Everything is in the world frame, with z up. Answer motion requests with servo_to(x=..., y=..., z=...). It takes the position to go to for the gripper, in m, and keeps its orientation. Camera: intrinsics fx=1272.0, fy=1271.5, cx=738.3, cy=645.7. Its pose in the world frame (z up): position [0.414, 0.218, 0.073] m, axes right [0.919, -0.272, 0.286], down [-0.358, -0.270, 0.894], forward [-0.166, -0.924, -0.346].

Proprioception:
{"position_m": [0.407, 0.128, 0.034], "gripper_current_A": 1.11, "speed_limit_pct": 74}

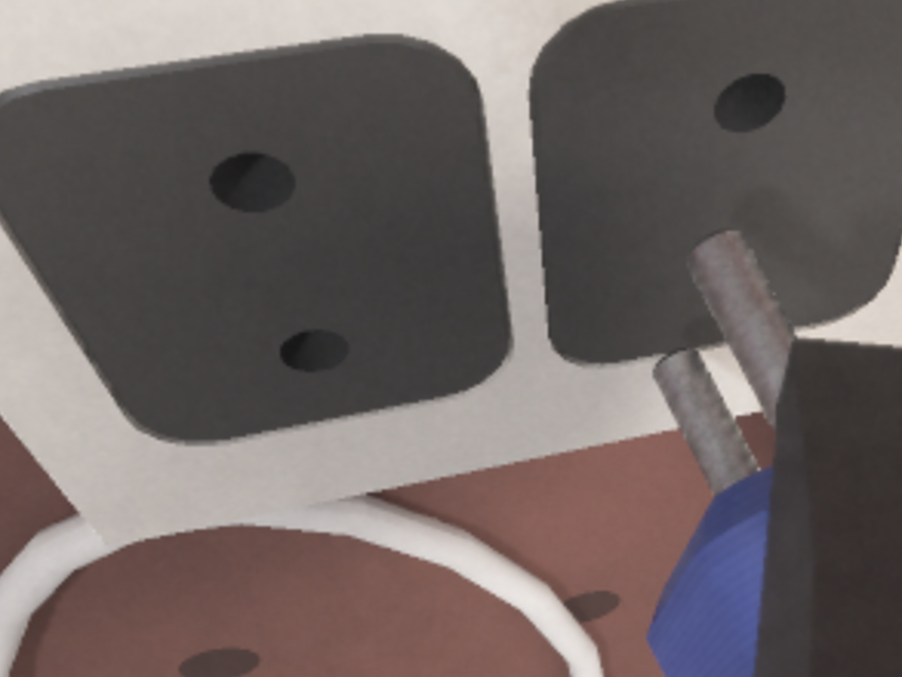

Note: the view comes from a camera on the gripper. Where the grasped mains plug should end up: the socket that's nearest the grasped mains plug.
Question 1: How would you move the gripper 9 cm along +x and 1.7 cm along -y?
servo_to(x=0.497, y=0.111, z=0.034)
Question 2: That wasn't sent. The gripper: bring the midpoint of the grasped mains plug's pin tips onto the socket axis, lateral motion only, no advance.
servo_to(x=0.413, y=0.126, z=0.034)
